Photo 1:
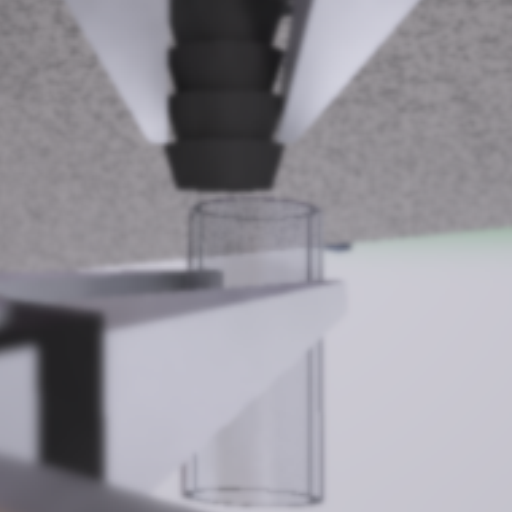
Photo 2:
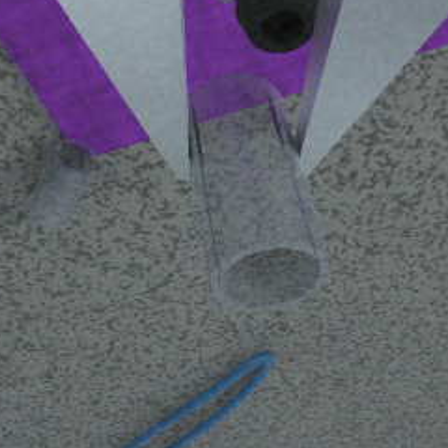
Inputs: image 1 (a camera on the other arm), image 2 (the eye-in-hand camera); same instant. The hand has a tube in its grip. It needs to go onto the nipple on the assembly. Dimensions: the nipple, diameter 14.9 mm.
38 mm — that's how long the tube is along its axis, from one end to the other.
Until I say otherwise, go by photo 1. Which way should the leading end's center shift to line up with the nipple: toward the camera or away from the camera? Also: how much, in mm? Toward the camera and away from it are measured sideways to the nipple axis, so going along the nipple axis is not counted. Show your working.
Photo 1: leading end at (255, 209), nipple at (224, 189)
Photo 2: leading end at (232, 110), nipple at (282, 28)
Let g be the gap along the axis, d the offset away from photo 1's camera, and s the offset to the right in photo 1
s ≈ 4.1 mm
In photo 1 it looks 2.7 mm out along the axis: 1.0 g + 0.05 d = 2.7
In photo 2 it looks -12.0 mm across the axis (right is positive): -0.75 d + 0.66 s = -12.0
Solving: g = 1.7 mm, d = 19.6 mm
Final answer: Toward, 19.6 mm
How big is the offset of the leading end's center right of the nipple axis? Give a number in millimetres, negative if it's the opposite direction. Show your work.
Leading end at (255, 209), nipple at (224, 189)
Gap along the axis ≈ 1.6 mm
Pushed straight on, it lands at (255, 197)
Its miss has a component of 31.3 px right
Scale that way ≈ 7.66 px/mm
Offset = 31.3 / 7.66 = 4.1 mm
Final answer: 4.1
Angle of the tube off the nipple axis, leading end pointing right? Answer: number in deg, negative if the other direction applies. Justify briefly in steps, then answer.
Leading end at (255, 209)
30 mm back along its center line: (252, 432)
If it were straight, that would be at (256, 429)
The difference has a component of 4.1 px left
At about 7.43 px/mm, that's 4.1 / 7.43 = 0.6 mm
Its tail end leans asin(0.6 / 30) = 1° that way, so its leading end points right
Final answer: 1
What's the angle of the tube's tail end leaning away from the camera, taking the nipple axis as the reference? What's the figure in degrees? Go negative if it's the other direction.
-8
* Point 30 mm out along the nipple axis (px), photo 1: (223, 446)
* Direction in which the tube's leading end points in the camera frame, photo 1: [0.03, -0.97, 0.25]
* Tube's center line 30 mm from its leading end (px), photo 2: (260, 236)
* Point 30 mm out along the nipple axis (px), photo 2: (309, 172)
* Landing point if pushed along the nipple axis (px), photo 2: (231, 103)
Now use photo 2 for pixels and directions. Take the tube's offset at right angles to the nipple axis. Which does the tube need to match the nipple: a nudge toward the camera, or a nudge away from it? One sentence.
It needs a nudge toward the camera.
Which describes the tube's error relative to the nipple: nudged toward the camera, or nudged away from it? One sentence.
It's nudged away from the camera.
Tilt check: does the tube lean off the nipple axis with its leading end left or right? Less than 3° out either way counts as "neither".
Left
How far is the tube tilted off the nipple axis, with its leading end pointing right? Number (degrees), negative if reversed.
-5
